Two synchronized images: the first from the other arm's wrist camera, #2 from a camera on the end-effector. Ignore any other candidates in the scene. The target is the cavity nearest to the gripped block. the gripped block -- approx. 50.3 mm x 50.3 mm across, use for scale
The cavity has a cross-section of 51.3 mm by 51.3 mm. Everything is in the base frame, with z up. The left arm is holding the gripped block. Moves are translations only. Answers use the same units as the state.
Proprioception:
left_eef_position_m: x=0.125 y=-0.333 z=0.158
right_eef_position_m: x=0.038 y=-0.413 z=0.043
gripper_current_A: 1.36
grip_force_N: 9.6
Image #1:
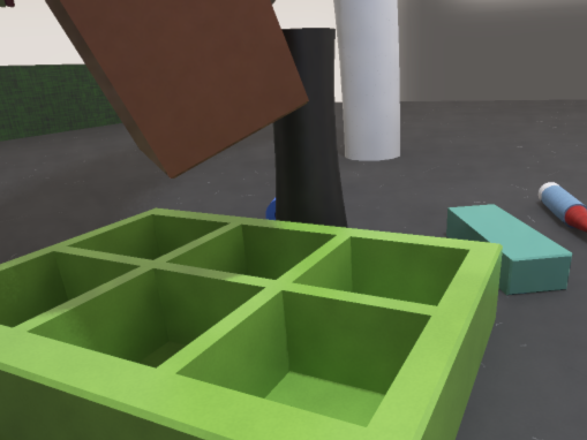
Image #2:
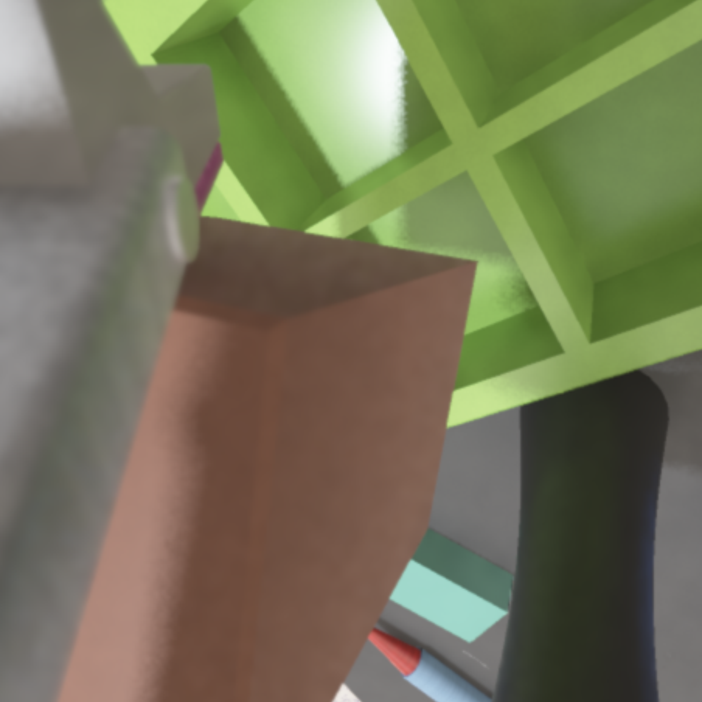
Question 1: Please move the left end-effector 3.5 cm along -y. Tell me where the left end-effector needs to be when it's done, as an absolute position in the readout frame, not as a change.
x=0.125 y=-0.368 z=0.158
